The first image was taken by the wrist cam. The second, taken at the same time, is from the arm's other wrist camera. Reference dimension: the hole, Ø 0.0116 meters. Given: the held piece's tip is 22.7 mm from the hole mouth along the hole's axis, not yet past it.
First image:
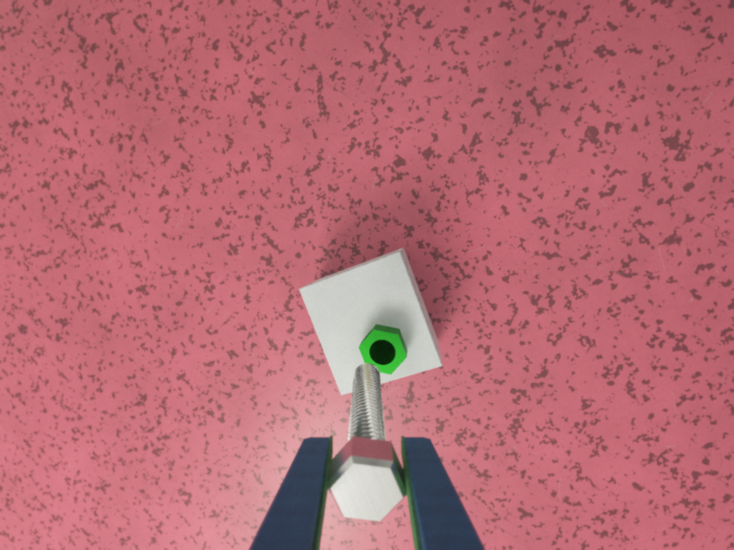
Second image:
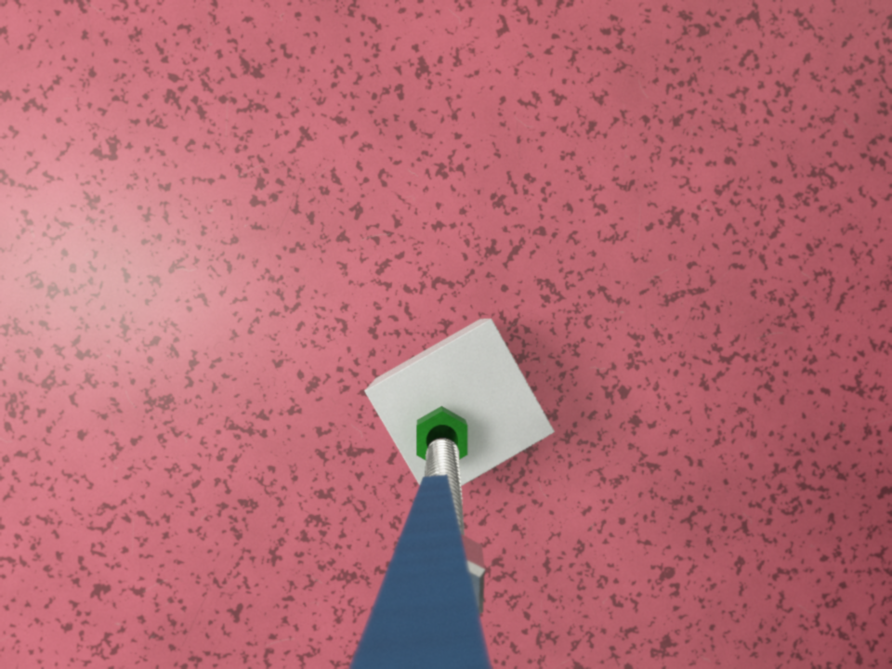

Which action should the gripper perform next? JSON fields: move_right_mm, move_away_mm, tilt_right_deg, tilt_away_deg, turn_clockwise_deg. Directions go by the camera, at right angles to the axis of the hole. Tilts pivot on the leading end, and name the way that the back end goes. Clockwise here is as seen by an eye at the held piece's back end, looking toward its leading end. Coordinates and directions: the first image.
{"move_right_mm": 2.9, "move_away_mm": -1.1, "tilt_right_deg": -10, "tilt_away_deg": -1, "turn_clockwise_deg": 0}
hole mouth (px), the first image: (382,352)
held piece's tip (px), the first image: (366,374)
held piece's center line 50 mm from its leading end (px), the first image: (366,490)
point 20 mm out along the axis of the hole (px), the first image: (376,371)
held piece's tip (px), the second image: (442,453)
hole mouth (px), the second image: (442,440)
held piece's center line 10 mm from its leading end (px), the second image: (442,471)
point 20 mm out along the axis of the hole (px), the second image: (444,460)
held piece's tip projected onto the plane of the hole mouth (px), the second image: (440,432)
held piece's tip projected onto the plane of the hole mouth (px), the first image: (375,352)
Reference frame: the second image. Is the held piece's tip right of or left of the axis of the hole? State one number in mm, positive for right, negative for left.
0
